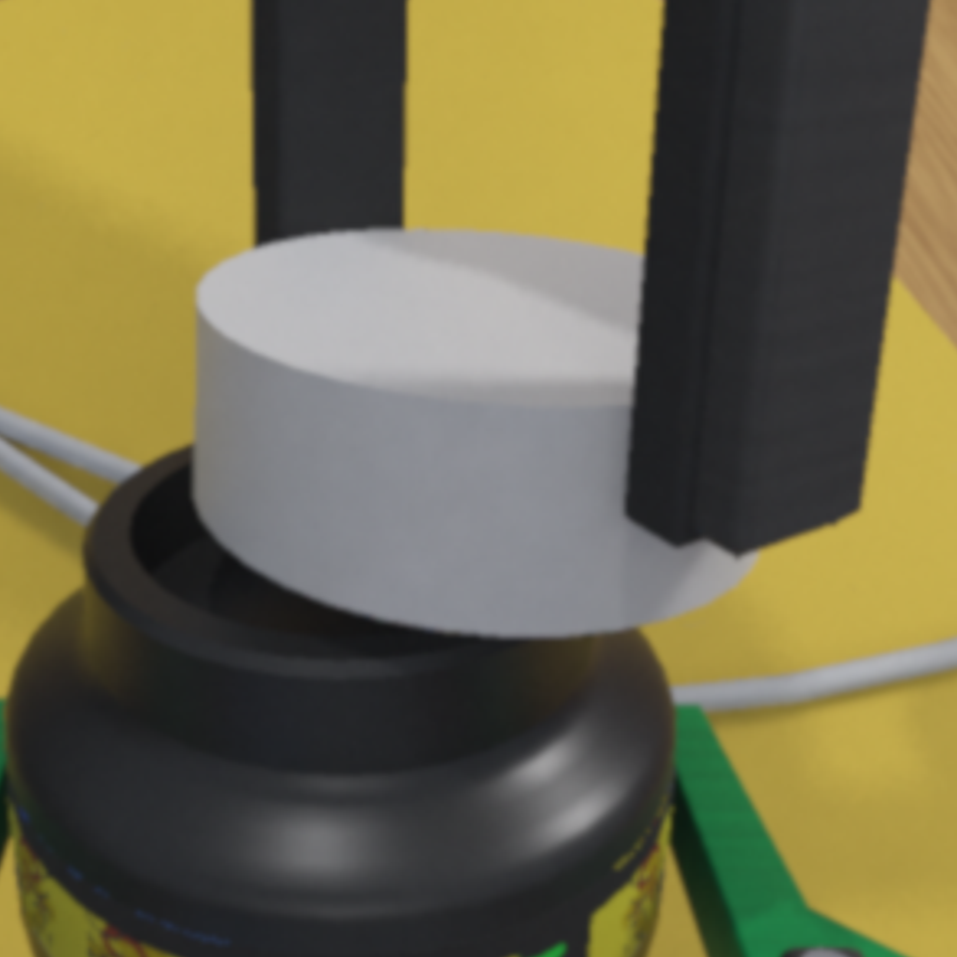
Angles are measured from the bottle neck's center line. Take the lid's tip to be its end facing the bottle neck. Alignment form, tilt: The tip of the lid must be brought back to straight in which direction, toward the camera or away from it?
The tip must be brought back 2° away from the camera.

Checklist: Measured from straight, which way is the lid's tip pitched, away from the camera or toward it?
The tip is pitched 2° toward the camera.

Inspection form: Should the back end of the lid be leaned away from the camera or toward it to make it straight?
The back end should be leaned 2° toward the camera.

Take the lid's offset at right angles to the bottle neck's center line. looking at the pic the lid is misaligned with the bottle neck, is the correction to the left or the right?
to the left

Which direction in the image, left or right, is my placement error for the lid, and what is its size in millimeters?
Right, 13.0 mm

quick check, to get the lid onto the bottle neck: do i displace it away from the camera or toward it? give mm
toward the camera, 1.2 mm

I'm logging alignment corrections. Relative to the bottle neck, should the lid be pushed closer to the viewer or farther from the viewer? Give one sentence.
It should be pushed closer to the viewer.

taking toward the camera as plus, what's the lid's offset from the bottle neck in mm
-1.2 mm

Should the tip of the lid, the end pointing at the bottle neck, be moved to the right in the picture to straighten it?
Yes

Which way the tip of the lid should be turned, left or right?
It should be turned to the right.

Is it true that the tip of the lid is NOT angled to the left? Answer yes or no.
no
